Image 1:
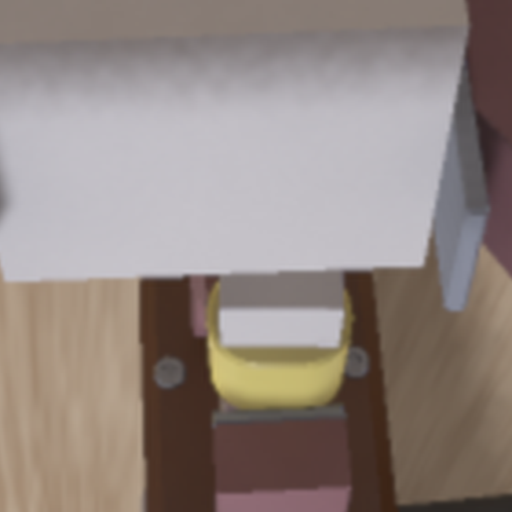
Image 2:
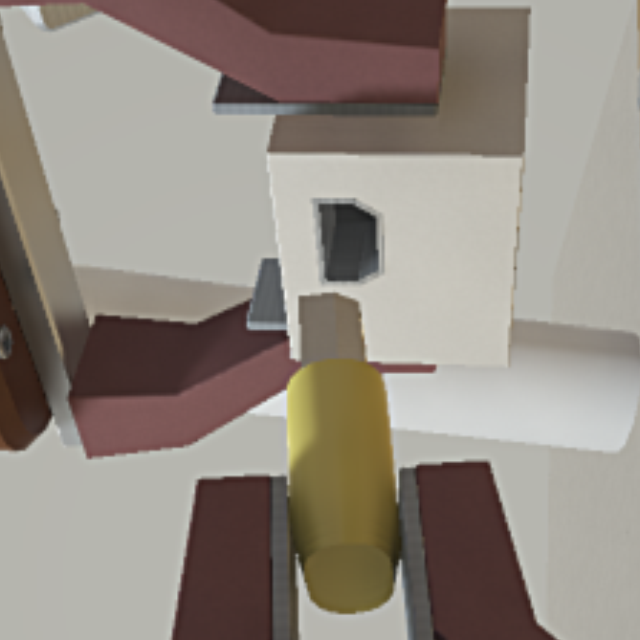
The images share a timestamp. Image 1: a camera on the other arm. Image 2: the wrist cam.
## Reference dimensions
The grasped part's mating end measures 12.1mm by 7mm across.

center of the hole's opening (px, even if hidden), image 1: (255, 174)
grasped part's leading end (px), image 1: (281, 275)
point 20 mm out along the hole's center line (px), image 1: (254, 281)
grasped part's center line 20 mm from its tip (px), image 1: (278, 334)
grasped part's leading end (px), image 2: (333, 330)
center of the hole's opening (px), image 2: (349, 243)
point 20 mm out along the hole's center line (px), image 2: (332, 349)
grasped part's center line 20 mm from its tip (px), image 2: (341, 452)
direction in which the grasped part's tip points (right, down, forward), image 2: [-0.04, -0.80, 0.60]
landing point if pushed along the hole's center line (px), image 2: (351, 227)
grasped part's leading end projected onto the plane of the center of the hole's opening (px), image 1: (284, 170)
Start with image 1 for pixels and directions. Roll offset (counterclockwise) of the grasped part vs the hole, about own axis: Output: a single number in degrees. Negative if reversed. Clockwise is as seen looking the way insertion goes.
+3
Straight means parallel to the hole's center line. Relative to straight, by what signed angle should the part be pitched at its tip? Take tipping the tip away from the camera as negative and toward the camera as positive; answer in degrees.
-9°
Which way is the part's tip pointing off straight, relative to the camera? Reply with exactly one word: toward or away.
toward
